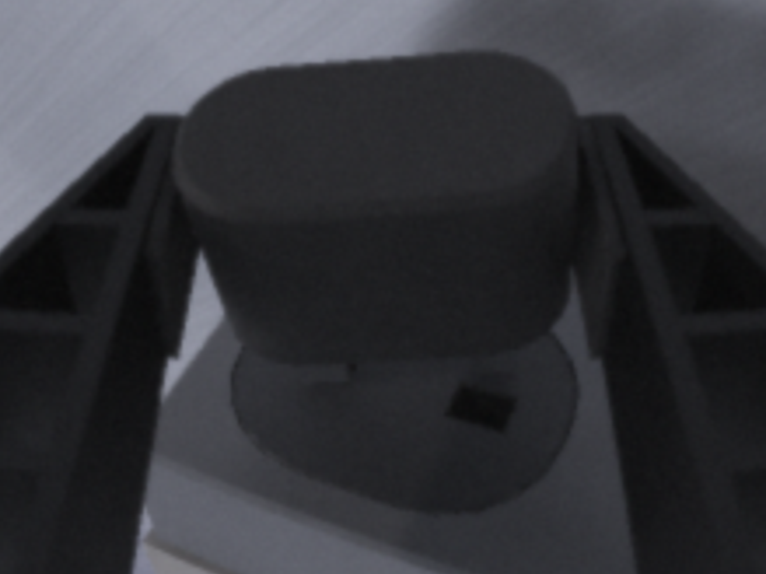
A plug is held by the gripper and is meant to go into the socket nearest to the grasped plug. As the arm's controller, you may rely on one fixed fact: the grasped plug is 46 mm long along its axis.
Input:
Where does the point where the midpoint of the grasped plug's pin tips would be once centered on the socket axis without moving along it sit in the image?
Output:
[403, 377]
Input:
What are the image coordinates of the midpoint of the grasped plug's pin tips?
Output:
[409, 366]
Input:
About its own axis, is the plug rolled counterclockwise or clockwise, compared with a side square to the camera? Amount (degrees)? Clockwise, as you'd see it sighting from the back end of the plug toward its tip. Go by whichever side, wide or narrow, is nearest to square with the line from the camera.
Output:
6.3° clockwise
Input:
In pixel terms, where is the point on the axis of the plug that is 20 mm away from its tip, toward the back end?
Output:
[396, 279]
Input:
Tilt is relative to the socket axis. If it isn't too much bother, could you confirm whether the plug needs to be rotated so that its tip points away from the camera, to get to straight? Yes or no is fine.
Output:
No
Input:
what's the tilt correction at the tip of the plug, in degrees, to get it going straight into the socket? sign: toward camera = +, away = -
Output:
+7.2°
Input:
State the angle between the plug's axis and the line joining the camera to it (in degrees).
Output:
31.4
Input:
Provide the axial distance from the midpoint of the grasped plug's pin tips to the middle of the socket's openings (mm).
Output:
1
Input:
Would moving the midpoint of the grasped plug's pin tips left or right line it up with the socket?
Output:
left
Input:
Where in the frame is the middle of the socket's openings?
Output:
[403, 382]
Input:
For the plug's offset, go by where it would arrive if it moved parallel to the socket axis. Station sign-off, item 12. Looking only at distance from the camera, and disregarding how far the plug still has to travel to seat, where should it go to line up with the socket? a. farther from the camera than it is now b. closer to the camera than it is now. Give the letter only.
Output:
b
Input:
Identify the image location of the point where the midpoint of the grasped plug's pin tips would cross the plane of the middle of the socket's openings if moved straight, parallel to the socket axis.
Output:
[409, 372]
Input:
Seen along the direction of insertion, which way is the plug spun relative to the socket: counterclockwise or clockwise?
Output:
It's spun counterclockwise.
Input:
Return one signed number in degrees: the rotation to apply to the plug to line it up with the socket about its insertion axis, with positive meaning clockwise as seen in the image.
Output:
23.7
